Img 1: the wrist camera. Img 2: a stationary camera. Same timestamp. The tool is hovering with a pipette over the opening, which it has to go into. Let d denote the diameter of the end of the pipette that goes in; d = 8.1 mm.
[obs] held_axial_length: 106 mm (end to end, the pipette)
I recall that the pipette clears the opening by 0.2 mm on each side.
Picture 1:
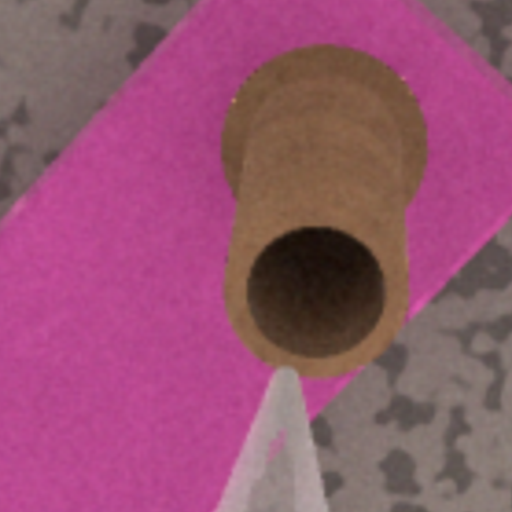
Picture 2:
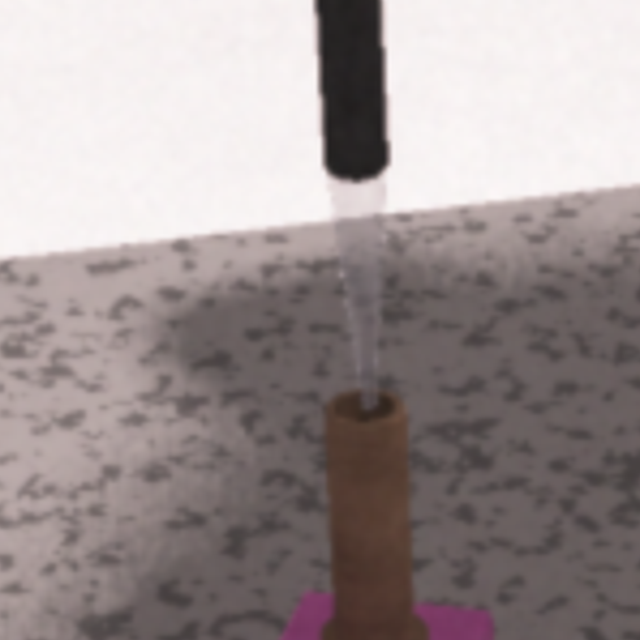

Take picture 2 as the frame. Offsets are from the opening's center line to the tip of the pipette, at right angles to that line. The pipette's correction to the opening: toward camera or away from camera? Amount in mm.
Away from camera, 5.0 mm.
